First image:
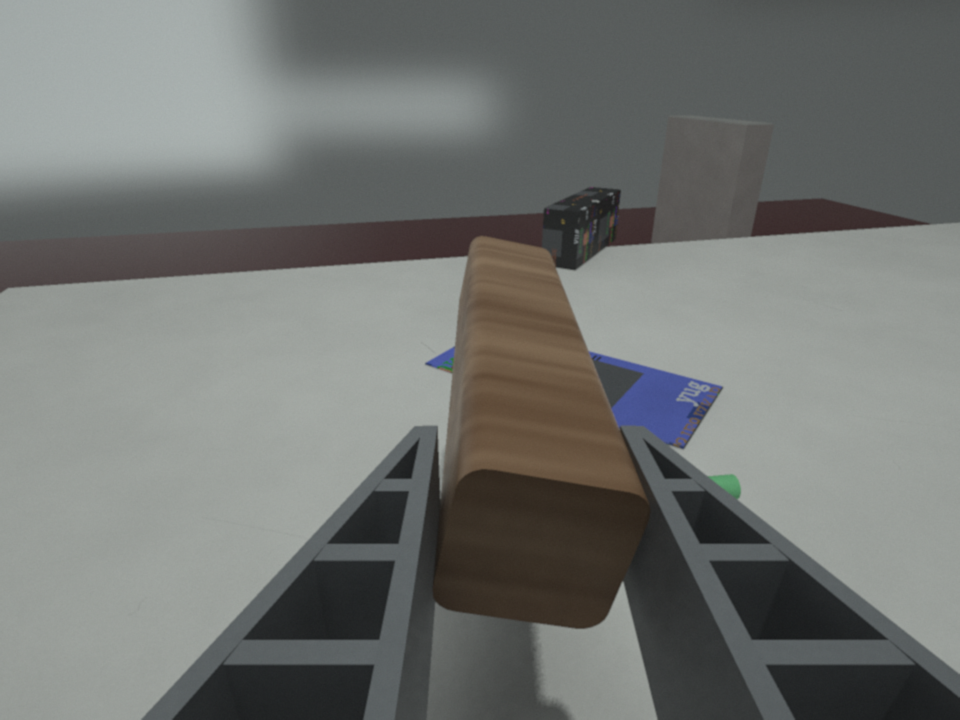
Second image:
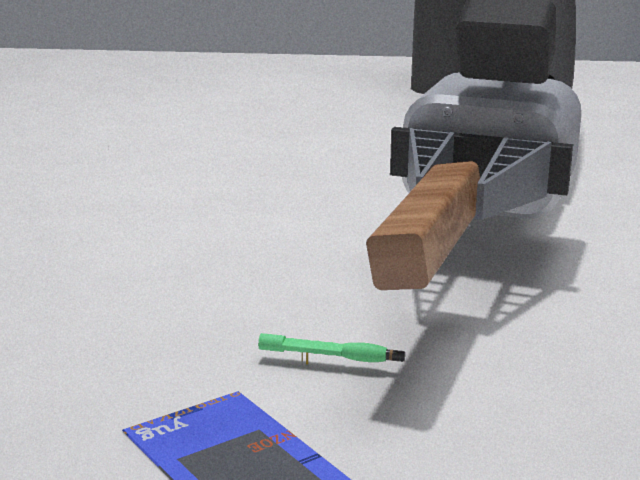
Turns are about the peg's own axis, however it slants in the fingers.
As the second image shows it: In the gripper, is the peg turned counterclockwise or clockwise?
Counterclockwise

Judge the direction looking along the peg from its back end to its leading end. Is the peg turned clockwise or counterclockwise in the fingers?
Clockwise

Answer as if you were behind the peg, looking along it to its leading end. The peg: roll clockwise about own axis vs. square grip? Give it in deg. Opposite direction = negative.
11.5

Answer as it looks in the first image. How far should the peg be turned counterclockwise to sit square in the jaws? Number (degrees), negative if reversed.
11.5
